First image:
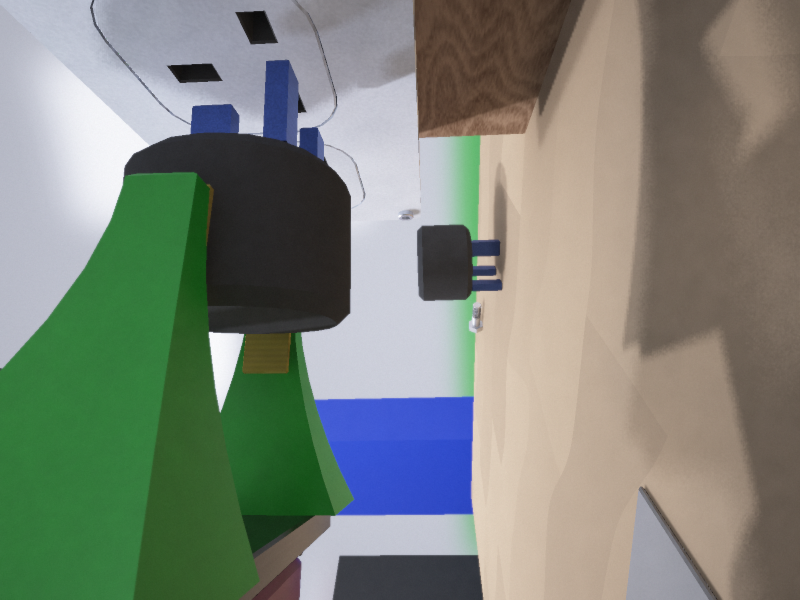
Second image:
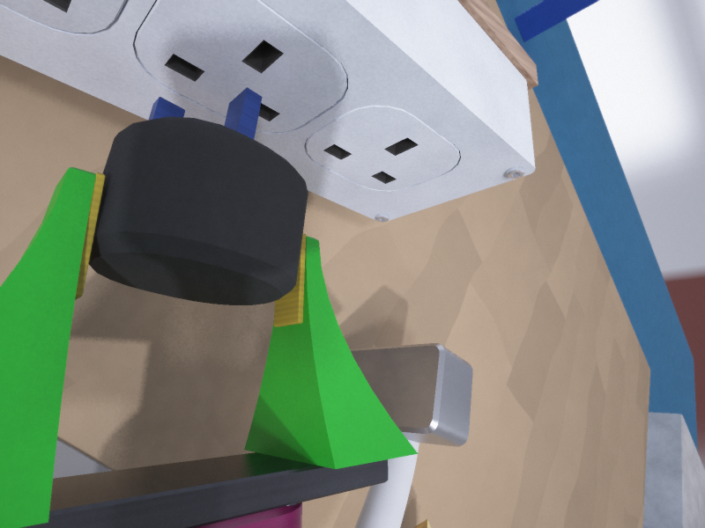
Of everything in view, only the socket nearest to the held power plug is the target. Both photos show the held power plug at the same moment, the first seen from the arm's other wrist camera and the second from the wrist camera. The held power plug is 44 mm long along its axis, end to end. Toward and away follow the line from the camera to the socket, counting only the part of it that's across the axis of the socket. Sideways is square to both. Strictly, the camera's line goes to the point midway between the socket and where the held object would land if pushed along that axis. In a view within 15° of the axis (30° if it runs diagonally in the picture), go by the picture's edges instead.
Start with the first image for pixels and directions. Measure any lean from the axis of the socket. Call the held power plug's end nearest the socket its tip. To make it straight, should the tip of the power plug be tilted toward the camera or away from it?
The tip should be tilted 3° away from the camera.

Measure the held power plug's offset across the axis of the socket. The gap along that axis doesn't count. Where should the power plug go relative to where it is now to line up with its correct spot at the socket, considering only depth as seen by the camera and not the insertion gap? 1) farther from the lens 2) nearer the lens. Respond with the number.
1

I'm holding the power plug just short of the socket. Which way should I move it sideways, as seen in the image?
Left.

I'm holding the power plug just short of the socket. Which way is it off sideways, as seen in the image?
Right.
